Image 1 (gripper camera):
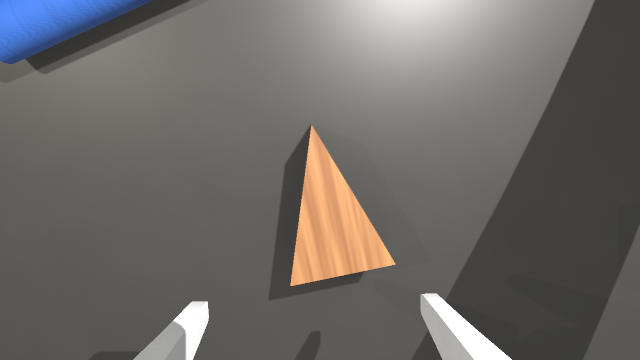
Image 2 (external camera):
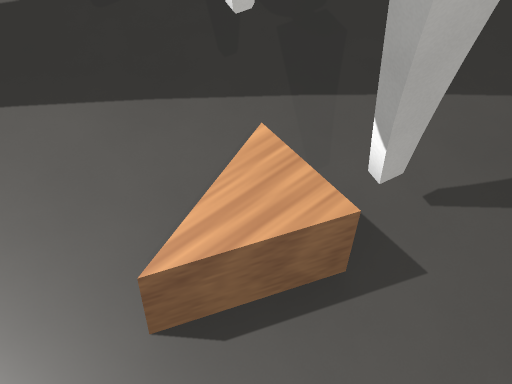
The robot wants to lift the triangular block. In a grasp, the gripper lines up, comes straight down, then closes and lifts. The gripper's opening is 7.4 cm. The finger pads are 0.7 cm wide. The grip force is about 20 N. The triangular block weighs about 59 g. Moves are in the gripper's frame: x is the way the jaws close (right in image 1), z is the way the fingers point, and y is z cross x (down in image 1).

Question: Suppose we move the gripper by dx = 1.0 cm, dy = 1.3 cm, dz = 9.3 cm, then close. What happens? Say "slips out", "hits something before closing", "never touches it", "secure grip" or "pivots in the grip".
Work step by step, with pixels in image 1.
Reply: Open fingertips: (267, 251) and (391, 247)
Their height above the table: 1.5 cm
Way in: clear.
The fingers overlap it by 2.8 cm from their tips.
Width at the pads: 5.5 cm
Once gripped, the pads press on it about 5° from head-on.
Weight: about 59 g
Center of mass: (330, 216), 2.5 cm horizontally from the middle of where it's gripped
The pads can hold that.
Answer: secure grip
